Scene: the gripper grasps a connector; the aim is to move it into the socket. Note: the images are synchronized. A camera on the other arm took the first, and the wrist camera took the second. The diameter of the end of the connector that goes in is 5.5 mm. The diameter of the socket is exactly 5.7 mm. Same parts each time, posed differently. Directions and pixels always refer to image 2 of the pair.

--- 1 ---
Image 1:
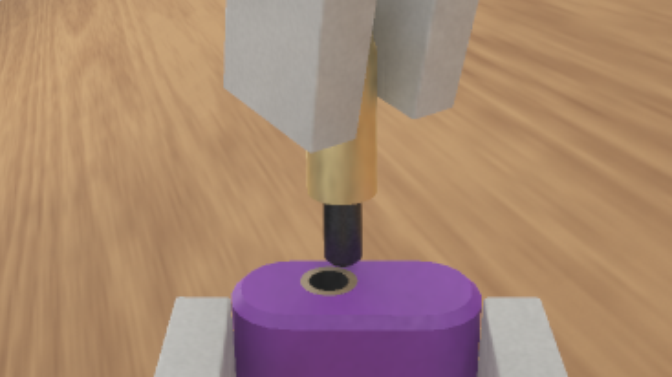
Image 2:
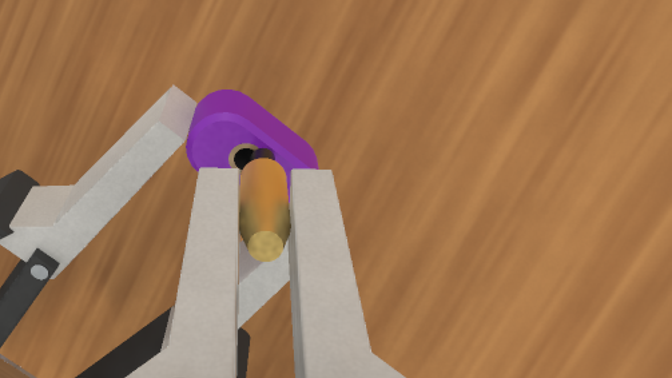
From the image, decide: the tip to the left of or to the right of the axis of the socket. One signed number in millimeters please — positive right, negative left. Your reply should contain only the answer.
3.7
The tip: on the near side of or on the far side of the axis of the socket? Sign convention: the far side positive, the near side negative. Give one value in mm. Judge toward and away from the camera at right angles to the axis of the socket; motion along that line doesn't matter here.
-1.2
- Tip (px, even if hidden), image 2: [262, 157]
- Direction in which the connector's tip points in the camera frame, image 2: [0.06, -0.33, 0.94]

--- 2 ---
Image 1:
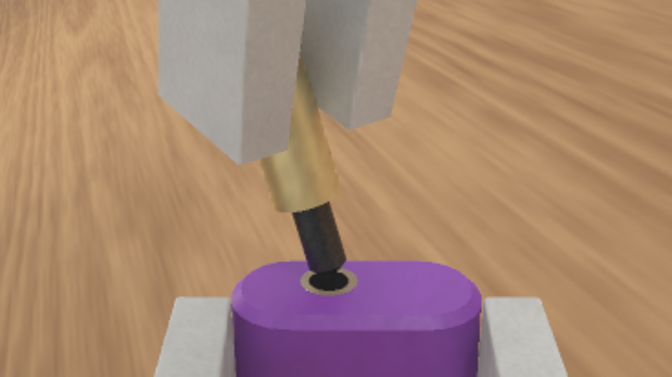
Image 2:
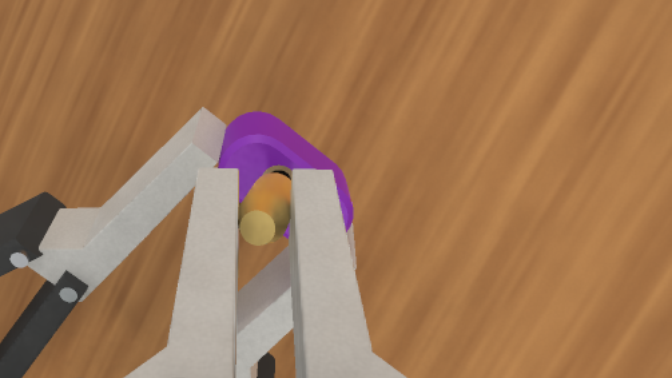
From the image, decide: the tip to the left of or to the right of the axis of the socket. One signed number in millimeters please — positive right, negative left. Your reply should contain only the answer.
0.1
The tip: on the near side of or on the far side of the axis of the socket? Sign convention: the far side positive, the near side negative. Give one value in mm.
0.0
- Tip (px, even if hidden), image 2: [279, 185]
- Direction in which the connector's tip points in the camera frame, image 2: [0.20, -0.08, 0.98]

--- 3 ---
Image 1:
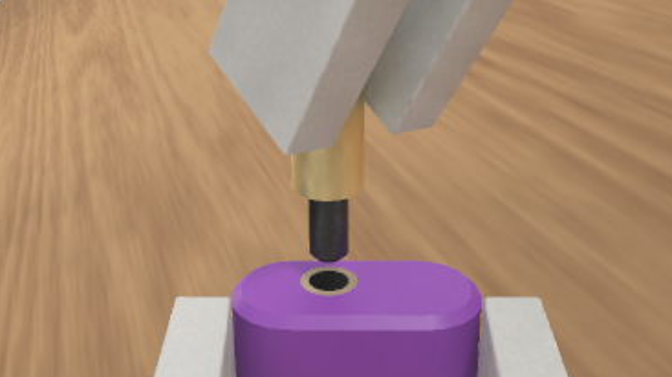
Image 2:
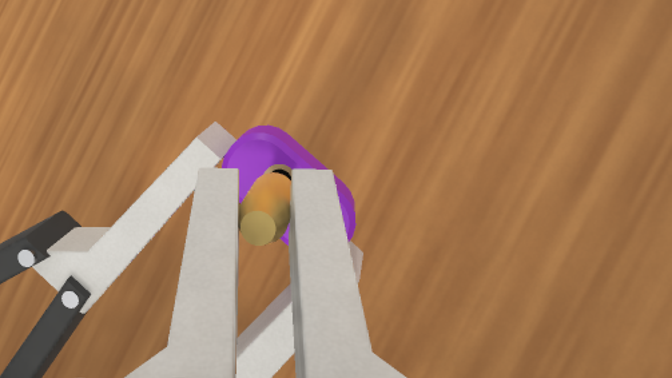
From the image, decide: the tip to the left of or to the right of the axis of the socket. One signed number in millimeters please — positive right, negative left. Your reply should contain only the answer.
0.0
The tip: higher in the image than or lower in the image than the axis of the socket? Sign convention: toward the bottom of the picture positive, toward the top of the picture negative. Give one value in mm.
0.0
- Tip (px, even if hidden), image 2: [278, 184]
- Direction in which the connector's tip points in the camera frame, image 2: [0.19, -0.08, 0.98]

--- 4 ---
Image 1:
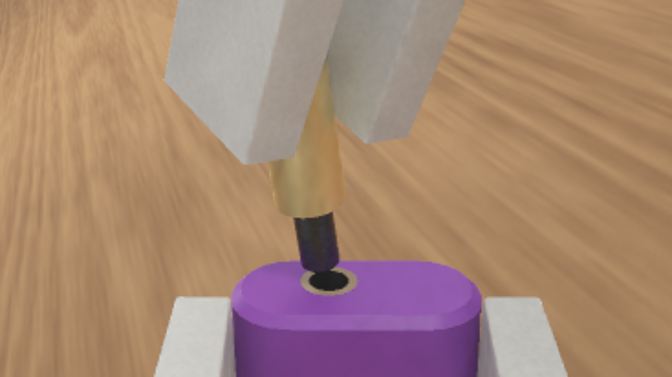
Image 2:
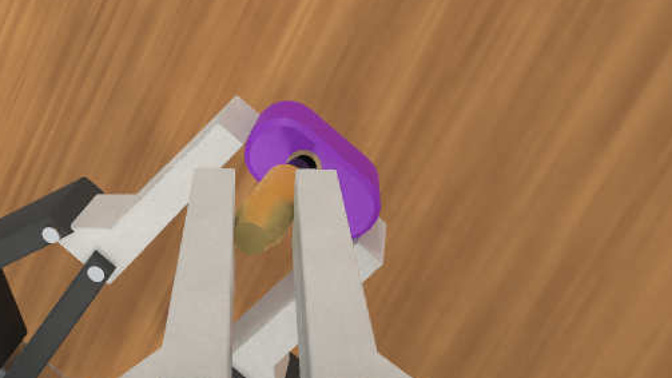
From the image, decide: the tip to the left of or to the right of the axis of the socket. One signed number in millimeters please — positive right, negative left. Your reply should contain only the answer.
-1.1
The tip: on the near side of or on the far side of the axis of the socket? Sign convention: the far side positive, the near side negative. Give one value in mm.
-0.3
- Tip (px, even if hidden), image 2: [298, 168]
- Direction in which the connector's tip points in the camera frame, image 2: [0.34, -0.23, 0.91]

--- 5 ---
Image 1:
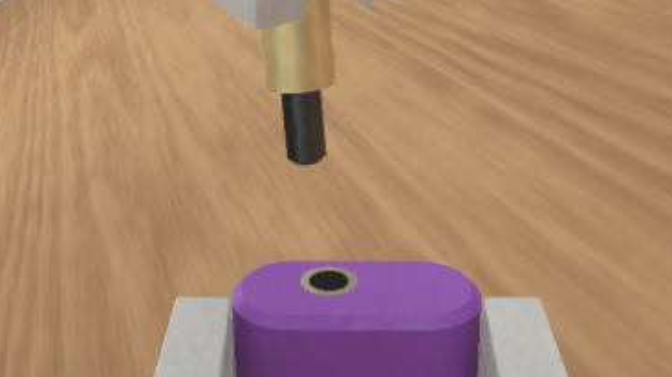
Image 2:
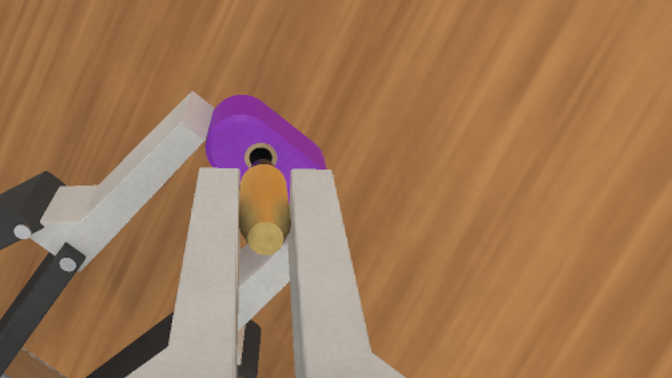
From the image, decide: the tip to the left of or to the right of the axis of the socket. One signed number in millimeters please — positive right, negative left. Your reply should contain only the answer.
0.4
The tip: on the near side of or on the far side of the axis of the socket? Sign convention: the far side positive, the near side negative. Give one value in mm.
-4.8
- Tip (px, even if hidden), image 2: [262, 169]
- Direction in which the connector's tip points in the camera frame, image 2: [0.06, -0.22, 0.97]
